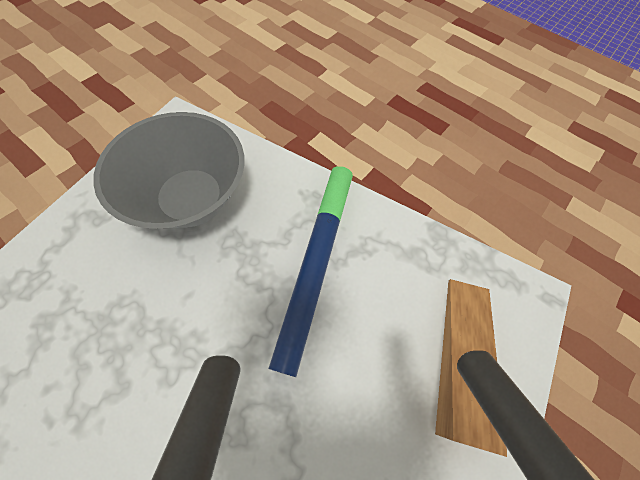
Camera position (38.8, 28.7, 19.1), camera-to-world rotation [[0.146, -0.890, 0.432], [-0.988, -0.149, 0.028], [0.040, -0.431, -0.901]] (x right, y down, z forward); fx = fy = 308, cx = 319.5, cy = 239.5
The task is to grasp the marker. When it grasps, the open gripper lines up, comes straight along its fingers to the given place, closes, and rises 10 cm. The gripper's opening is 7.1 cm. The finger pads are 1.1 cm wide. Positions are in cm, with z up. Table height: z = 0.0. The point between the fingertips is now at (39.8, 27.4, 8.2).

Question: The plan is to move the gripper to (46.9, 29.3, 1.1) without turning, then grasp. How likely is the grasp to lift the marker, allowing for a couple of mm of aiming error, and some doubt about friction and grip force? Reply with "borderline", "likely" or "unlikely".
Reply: borderline

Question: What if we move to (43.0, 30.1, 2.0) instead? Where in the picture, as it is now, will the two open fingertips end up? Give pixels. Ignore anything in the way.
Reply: (231, 302) and (358, 300)

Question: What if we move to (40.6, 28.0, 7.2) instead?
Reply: (237, 340) and (426, 336)

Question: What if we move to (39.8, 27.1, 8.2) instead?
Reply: (253, 366) and (465, 361)

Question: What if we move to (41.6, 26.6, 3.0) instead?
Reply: (287, 336) and (426, 333)
